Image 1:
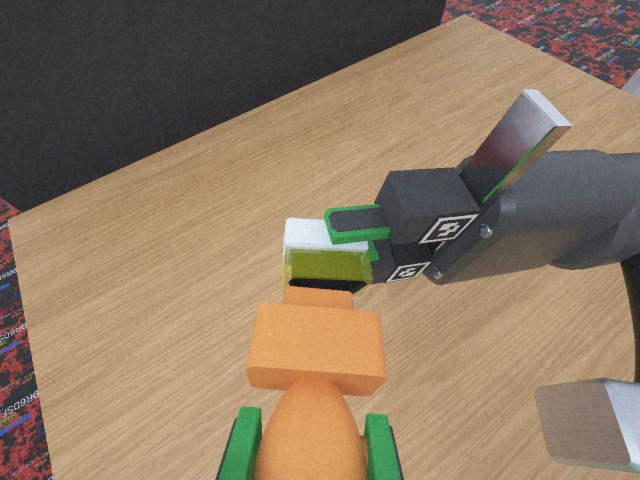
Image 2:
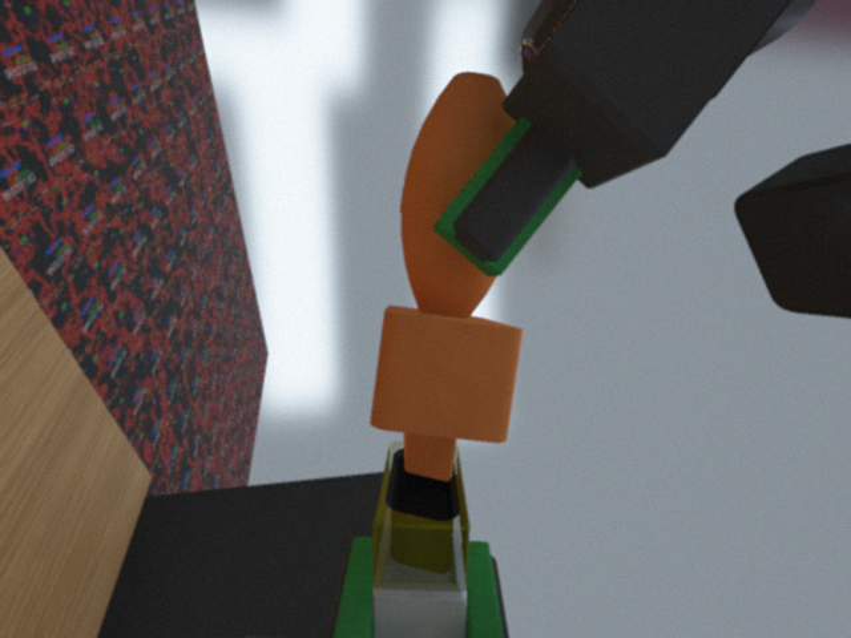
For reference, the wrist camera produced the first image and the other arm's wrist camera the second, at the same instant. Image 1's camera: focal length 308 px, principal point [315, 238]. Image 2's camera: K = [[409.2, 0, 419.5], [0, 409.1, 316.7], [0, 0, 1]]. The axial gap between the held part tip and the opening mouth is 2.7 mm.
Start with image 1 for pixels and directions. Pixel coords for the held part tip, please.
[318, 294]

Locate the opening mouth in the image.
[326, 287]

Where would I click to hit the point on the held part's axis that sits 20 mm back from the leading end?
[315, 355]

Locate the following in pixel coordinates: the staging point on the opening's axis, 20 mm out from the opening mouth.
[330, 348]

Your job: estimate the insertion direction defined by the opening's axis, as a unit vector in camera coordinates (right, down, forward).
[-0.04, -0.84, 0.54]

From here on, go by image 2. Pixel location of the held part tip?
[424, 454]

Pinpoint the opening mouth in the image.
[422, 475]

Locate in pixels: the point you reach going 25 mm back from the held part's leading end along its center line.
[441, 328]

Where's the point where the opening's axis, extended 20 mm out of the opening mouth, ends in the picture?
[425, 373]

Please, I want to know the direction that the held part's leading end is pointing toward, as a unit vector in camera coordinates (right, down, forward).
[-0.13, 0.99, 0.05]

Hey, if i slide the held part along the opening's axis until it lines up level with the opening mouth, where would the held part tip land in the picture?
[423, 467]

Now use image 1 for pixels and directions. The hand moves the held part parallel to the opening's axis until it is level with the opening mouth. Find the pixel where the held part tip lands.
[317, 287]

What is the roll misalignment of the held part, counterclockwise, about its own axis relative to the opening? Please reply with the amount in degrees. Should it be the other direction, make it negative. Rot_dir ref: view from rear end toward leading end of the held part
3.8

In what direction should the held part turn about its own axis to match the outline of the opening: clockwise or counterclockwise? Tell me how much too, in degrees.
clockwise, 3.8°

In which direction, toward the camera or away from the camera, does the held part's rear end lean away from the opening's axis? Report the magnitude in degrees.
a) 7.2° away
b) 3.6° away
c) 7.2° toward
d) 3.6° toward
c

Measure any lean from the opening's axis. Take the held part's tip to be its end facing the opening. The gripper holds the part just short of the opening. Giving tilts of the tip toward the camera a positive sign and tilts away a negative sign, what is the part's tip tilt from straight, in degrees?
-7.2°

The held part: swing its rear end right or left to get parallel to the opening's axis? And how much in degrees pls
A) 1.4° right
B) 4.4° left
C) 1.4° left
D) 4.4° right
D

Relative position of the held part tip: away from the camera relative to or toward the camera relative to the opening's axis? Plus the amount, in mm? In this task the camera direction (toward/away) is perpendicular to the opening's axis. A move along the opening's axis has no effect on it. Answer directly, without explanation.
toward, 0.7 mm

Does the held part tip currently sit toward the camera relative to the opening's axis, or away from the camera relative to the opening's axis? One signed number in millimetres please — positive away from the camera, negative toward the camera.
-0.7

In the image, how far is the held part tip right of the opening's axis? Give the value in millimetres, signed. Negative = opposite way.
-2.9

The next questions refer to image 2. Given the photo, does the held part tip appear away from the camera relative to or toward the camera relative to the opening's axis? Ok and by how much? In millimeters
away, 3.0 mm
